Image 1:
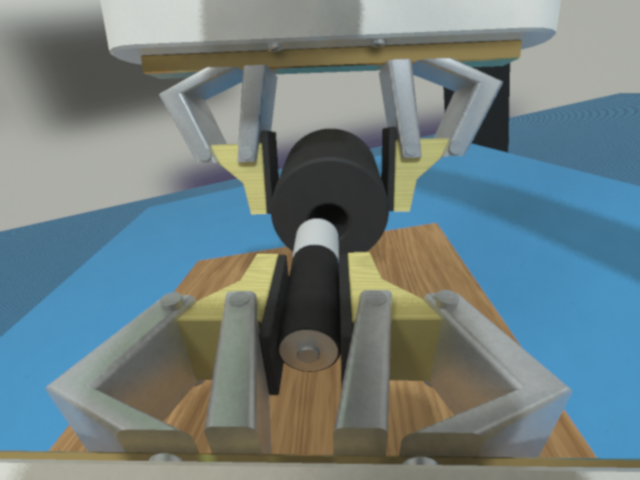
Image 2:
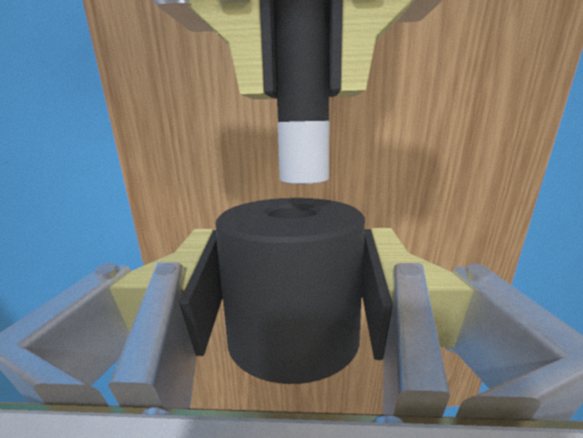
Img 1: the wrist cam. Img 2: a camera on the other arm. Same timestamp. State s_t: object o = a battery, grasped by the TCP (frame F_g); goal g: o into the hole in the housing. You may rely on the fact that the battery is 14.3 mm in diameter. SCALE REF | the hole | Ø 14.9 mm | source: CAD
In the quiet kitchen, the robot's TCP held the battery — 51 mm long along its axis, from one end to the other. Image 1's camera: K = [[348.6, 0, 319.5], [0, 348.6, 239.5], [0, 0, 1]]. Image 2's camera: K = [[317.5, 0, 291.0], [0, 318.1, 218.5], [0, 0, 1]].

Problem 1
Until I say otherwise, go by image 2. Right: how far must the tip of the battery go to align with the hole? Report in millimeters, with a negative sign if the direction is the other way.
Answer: -3.7
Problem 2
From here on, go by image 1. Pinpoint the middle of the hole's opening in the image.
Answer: (328, 223)
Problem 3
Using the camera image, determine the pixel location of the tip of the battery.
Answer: (317, 236)
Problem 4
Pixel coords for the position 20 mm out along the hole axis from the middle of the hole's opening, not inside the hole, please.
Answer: (327, 253)
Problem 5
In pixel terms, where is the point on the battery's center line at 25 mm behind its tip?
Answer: (313, 281)
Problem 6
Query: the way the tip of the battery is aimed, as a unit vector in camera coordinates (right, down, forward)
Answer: [0.03, -0.51, 0.86]
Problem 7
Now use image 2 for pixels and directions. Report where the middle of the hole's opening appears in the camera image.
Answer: (292, 210)
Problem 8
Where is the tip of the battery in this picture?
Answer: (304, 180)
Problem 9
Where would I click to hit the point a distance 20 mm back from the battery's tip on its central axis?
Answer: (303, 107)
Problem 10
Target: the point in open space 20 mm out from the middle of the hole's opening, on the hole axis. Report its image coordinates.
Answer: (290, 142)
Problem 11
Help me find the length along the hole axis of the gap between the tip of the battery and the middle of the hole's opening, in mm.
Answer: 9.1
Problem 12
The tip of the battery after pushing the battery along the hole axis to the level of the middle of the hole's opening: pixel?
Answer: (304, 210)
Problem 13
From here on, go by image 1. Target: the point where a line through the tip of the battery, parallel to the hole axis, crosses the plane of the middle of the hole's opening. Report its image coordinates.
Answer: (318, 224)
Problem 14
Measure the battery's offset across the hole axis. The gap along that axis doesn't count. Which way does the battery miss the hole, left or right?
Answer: left
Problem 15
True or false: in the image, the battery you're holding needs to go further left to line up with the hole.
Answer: False
